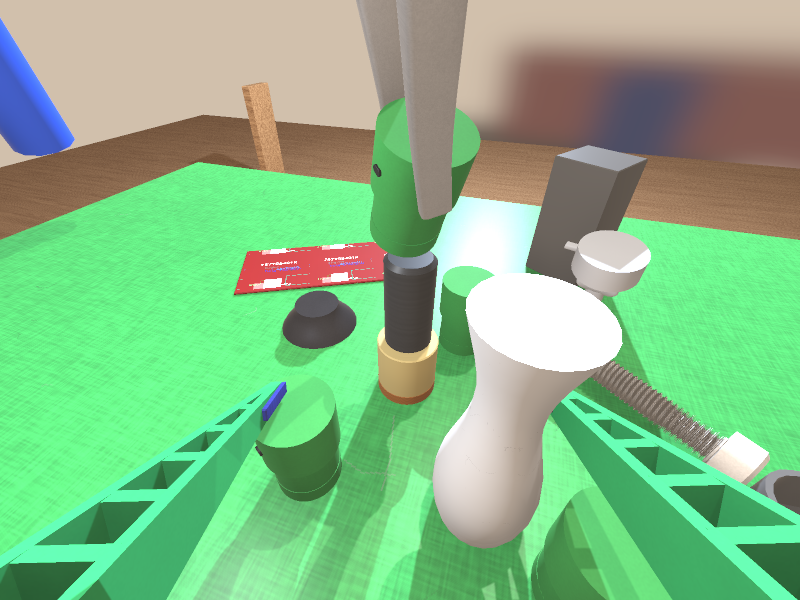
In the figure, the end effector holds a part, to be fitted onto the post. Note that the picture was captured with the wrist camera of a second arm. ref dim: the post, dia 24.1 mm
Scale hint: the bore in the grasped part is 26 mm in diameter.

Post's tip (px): (410, 256)
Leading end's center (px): (404, 229)
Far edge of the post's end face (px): (410, 244)
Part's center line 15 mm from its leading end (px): (410, 204)
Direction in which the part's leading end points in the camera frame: [-0.15, 0.46, 0.88]
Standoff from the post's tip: 11 mm
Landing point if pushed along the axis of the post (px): (403, 251)
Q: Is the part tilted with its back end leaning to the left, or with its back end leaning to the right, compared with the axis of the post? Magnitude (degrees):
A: 9° right
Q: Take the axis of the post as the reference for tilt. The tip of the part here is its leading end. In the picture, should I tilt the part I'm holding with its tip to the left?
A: No
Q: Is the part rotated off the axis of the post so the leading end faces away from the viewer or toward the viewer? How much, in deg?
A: 24° away
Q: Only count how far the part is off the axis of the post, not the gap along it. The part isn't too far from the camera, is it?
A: Yes, it is.
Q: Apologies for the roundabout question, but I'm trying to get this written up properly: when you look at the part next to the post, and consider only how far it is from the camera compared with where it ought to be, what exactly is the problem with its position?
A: It's too far from the camera
